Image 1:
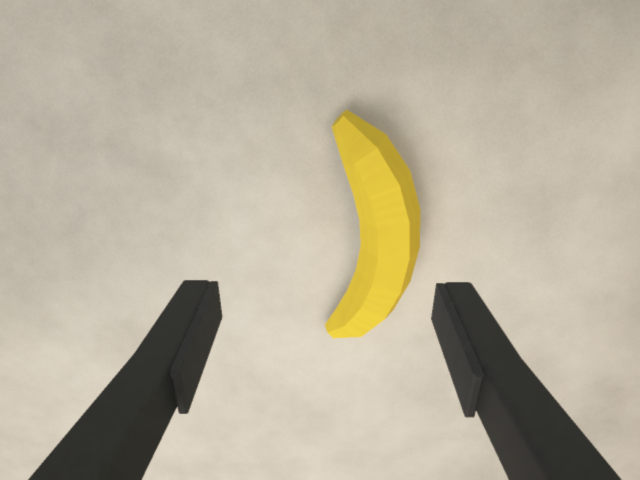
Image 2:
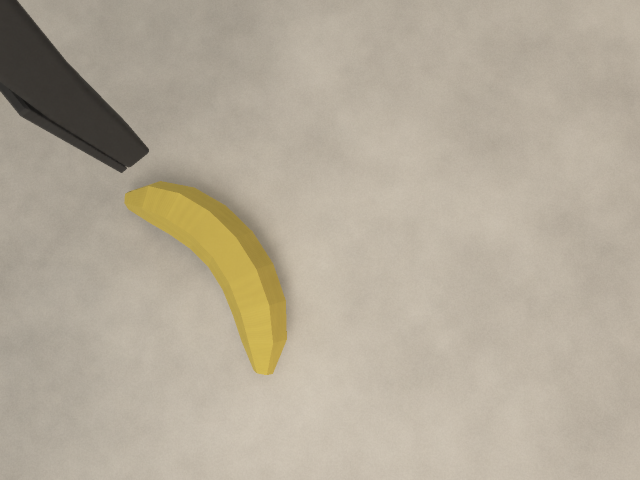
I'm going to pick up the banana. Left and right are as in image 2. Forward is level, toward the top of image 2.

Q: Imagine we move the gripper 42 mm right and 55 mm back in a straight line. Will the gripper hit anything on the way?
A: No.
